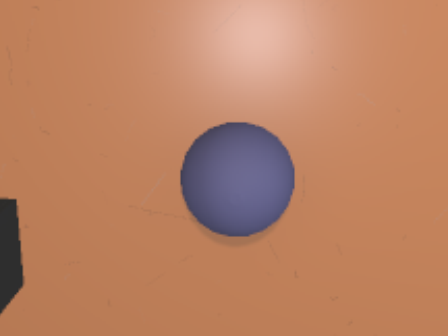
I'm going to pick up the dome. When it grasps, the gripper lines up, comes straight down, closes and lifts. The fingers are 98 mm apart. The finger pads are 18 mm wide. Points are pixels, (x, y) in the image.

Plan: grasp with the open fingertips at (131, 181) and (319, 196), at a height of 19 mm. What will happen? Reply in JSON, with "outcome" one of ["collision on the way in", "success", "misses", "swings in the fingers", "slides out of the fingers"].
{"outcome": "slides out of the fingers"}
